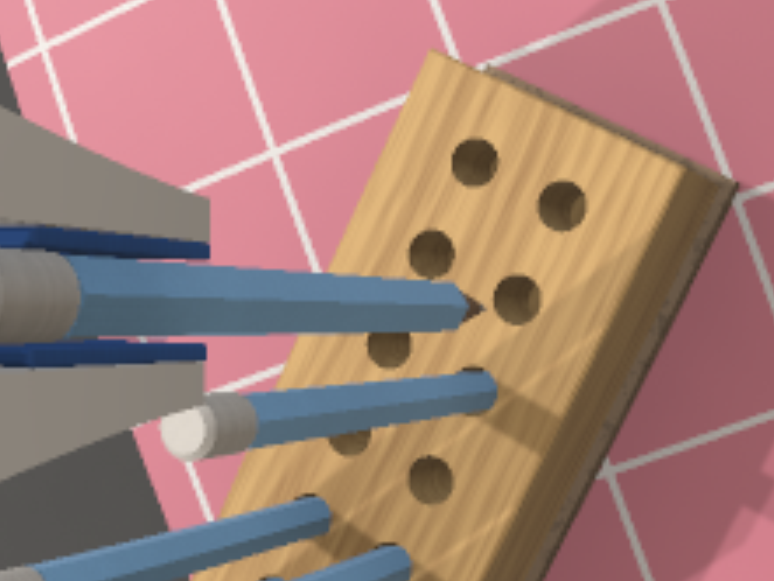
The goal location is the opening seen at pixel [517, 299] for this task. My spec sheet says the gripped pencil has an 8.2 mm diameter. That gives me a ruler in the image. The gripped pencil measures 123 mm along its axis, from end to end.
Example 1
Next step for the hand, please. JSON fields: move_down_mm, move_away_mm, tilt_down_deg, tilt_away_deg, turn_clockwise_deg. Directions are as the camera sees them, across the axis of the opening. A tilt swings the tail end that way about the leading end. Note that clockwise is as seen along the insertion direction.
{"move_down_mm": -1.8, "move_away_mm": 6.7, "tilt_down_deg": 0, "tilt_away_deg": 0, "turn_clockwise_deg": 0}
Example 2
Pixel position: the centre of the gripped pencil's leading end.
(483, 308)
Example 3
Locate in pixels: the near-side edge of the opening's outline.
(541, 300)
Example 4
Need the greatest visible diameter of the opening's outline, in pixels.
51 px
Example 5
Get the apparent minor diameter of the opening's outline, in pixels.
49 px
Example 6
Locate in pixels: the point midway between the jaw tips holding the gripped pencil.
(163, 300)
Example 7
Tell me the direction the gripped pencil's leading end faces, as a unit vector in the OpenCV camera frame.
[0.32, 0.00, 0.95]
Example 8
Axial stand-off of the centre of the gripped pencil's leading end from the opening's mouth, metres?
0.0367 m
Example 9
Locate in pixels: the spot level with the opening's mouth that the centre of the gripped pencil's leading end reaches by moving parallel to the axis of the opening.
(551, 310)
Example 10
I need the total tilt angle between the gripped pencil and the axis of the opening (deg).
0.1°
